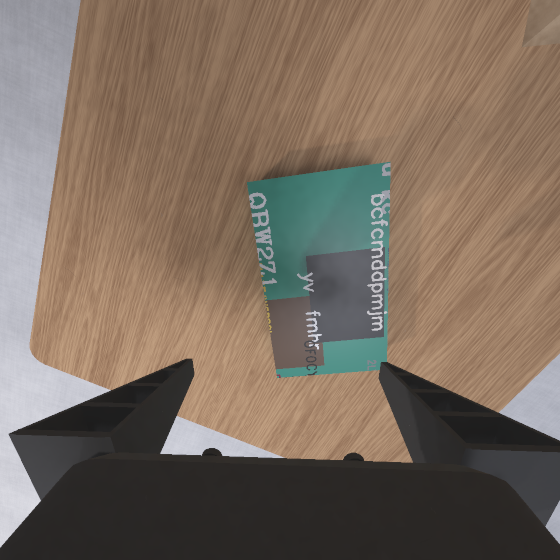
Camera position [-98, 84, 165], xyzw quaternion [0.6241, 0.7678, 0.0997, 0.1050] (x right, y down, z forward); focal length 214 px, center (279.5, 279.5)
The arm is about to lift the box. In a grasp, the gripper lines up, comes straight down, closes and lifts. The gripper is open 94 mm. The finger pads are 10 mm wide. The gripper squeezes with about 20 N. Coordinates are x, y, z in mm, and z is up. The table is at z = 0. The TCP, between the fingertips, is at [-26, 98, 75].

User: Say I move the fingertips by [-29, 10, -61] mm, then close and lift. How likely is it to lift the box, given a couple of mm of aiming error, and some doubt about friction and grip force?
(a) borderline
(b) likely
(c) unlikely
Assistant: c

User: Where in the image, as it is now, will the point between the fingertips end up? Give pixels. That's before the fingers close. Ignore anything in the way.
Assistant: [307, 283]
